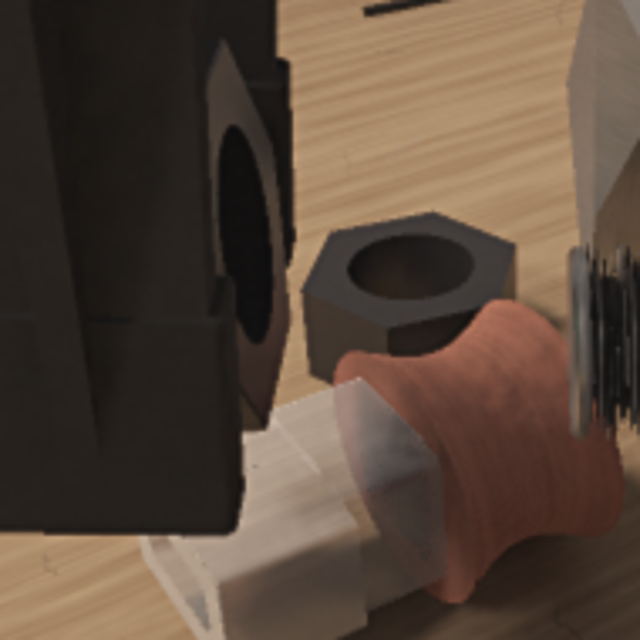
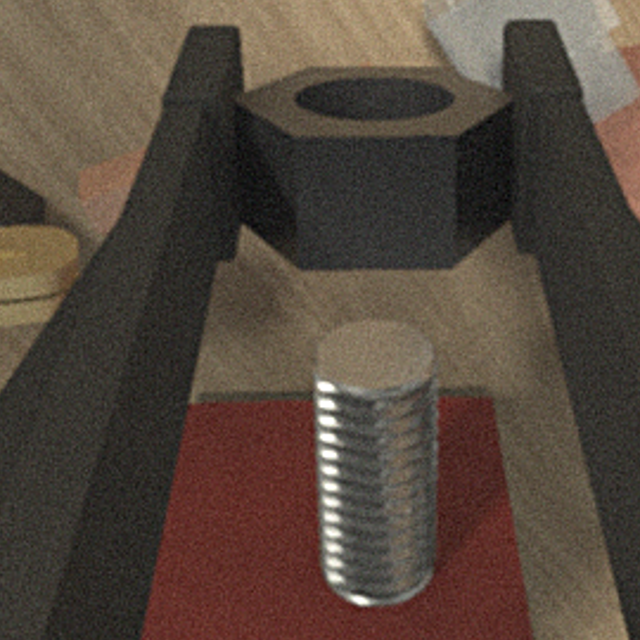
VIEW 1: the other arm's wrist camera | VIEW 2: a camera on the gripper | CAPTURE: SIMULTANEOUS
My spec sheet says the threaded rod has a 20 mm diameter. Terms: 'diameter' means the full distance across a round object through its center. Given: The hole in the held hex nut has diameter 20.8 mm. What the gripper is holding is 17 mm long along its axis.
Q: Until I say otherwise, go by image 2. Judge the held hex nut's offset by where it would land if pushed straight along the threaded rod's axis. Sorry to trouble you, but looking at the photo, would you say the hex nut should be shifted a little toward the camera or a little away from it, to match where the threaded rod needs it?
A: away
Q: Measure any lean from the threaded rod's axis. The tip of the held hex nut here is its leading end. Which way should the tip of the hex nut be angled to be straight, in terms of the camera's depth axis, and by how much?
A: Away from the camera, 6.3°
